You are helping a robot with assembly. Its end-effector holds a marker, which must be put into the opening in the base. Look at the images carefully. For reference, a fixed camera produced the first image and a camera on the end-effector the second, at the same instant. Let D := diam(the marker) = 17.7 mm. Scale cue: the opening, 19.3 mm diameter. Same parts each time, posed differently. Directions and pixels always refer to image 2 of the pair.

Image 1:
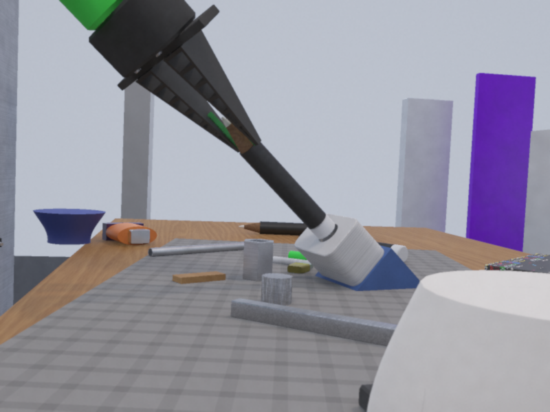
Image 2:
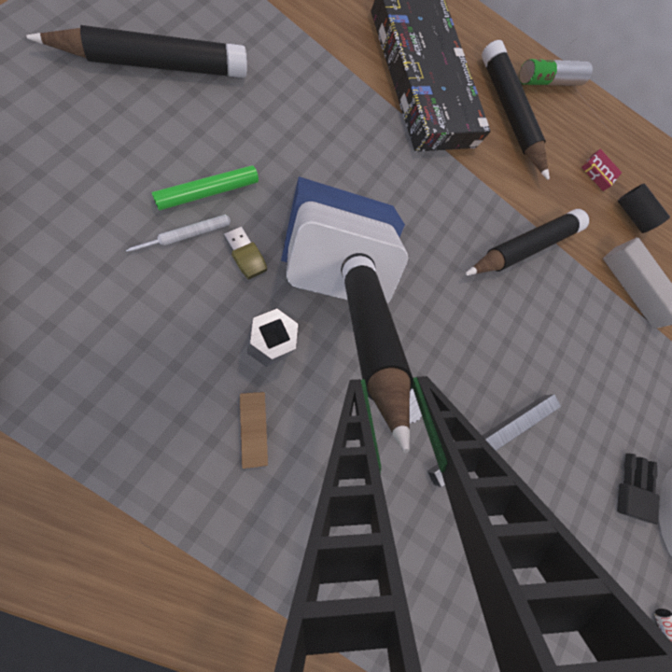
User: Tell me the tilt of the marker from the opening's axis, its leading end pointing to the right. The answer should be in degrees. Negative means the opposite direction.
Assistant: 0
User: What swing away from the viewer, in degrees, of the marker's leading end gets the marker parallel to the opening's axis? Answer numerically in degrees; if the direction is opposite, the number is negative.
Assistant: 0
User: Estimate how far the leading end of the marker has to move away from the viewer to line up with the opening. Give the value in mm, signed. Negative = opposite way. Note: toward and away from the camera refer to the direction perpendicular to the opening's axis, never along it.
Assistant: 0.0
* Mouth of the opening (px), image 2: [358, 269]

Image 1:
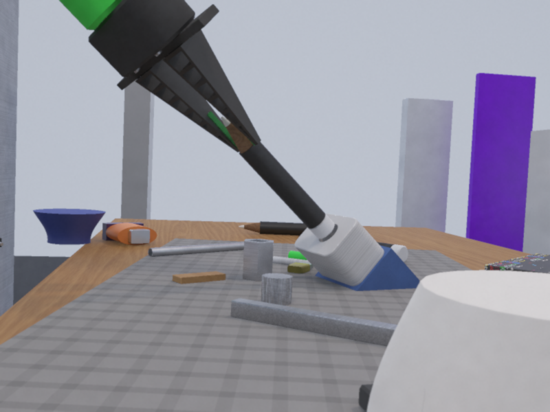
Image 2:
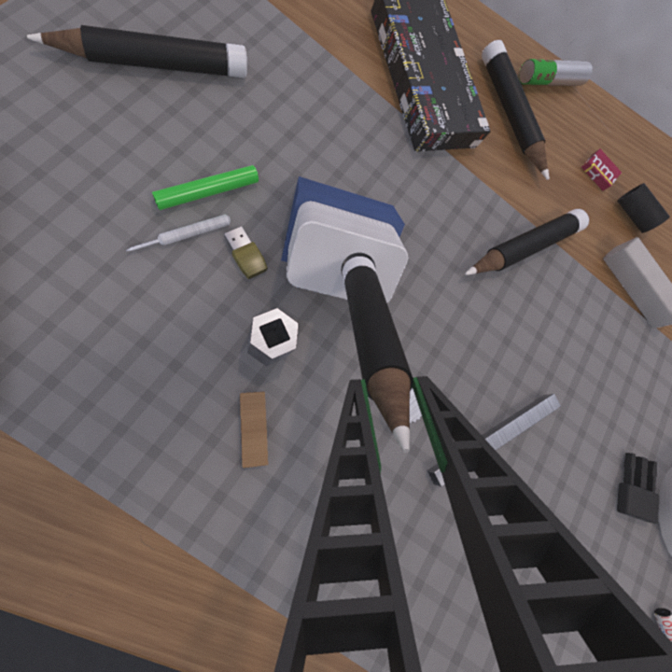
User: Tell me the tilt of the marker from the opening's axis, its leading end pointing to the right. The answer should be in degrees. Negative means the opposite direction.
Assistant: 0
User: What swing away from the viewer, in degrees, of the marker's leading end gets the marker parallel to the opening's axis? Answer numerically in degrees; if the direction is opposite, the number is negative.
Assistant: 0
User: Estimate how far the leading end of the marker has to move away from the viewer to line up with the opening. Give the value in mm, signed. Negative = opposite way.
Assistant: -0.1
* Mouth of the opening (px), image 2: [358, 268]

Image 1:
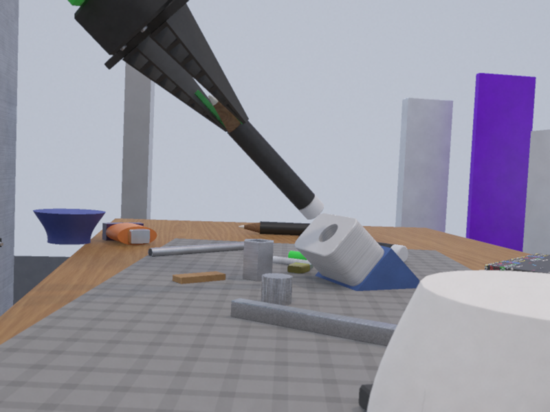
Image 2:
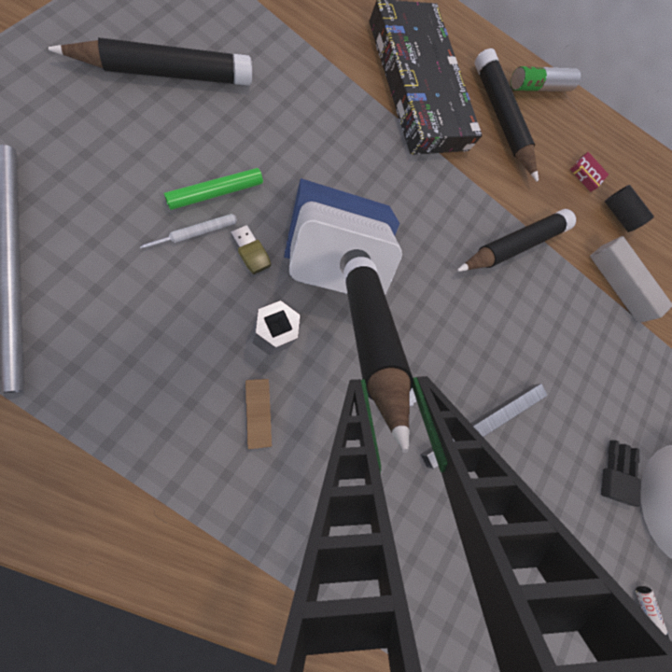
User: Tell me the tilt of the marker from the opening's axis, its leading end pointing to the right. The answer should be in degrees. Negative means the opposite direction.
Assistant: 0
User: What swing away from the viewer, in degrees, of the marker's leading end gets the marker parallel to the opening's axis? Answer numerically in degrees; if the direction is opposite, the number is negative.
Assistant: 0
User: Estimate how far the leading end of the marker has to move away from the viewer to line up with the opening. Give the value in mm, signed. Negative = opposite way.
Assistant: 4.3
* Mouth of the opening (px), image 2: [355, 264]
